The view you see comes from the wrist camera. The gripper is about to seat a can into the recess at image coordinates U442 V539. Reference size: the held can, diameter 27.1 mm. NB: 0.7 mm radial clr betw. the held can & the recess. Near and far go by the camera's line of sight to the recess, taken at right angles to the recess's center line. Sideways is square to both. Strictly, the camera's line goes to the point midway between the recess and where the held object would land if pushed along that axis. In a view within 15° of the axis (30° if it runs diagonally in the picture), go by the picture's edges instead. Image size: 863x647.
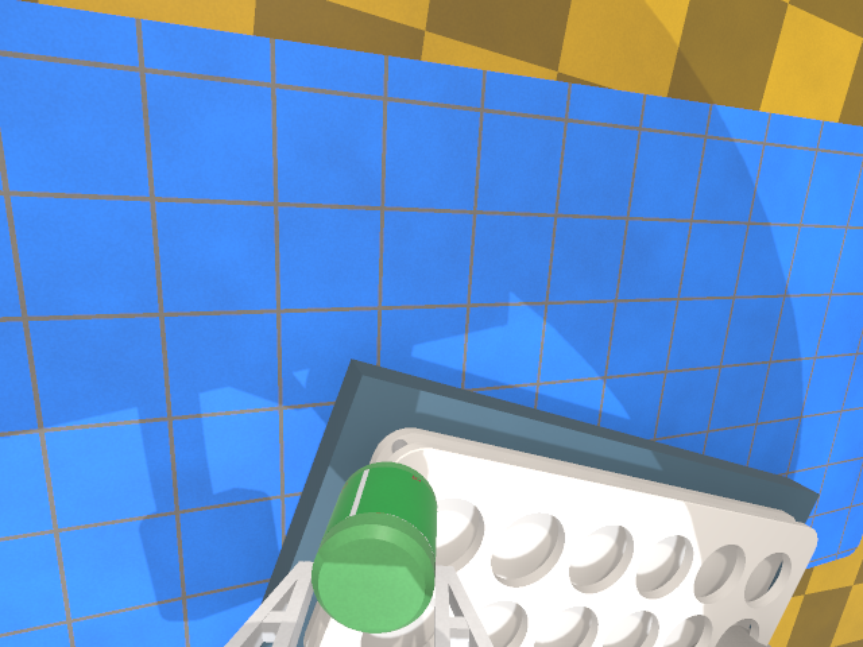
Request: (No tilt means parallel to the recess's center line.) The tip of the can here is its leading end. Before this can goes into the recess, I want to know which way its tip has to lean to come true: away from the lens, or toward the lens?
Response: Toward the lens

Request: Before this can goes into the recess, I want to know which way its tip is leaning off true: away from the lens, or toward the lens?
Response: Away from the lens

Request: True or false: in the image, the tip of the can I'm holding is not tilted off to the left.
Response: True

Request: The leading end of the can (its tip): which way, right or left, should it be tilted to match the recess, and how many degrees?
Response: Left, 18.8°

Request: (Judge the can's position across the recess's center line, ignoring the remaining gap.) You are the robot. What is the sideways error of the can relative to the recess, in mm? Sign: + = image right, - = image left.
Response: -9 mm

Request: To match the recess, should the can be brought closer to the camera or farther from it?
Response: Farther

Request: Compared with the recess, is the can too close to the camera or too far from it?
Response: Too close

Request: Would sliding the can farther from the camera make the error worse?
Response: No
